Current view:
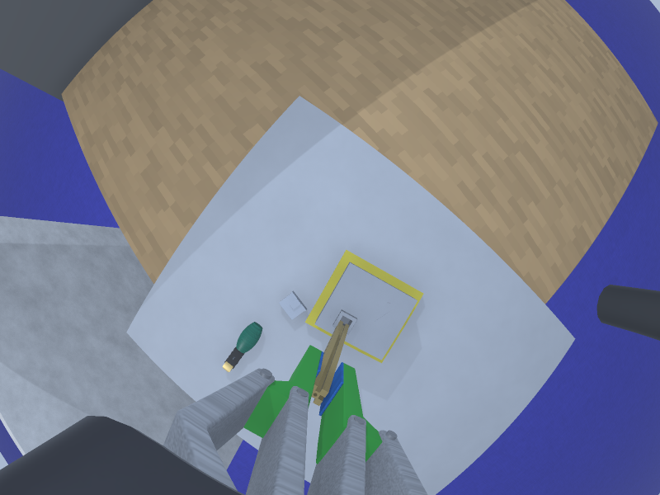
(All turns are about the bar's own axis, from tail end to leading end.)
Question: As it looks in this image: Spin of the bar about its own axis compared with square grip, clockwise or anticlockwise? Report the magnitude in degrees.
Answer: Anticlockwise, 0.1°

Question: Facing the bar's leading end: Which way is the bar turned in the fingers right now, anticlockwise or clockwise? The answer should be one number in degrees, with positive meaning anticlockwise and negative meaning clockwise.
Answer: -0.1

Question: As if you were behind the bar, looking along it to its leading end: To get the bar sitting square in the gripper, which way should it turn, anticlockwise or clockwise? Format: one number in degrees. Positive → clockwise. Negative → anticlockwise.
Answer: +0.1
